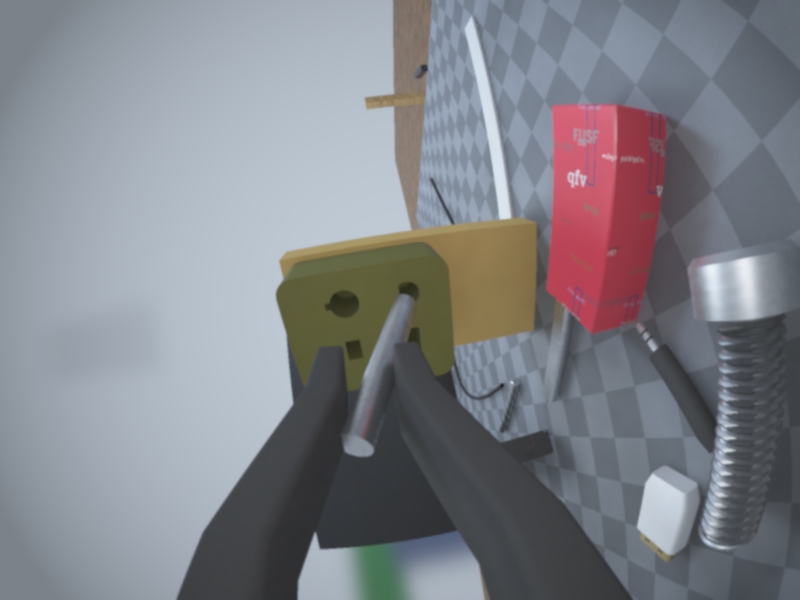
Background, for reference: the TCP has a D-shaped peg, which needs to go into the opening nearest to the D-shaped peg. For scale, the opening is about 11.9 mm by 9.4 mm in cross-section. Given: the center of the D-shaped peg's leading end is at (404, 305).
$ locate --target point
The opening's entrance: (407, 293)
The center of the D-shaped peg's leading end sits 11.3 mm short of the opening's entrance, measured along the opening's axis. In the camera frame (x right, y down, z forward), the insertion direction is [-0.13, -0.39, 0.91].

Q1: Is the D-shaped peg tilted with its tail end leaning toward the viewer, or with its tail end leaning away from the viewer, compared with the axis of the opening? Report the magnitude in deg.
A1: away, 5°

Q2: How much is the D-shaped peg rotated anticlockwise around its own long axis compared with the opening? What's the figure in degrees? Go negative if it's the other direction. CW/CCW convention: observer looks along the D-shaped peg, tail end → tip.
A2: -7

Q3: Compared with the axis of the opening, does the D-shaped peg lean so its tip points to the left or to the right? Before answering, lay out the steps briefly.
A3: Tip at (404, 305)
50 mm back along its center line: (372, 392)
If it were straight, that would be at (426, 372)
The difference has a component of 59.0 px to the left
At about 3.26 px/mm, that's 59.0 / 3.26 = 18.1 mm
Its tail end leans asin(18.1 / 50) = 21° that way, so its tip points to the right
So: right

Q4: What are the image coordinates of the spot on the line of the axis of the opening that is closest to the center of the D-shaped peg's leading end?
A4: (410, 303)

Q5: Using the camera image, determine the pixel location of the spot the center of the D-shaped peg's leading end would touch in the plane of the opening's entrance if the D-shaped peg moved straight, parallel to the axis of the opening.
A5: (400, 295)
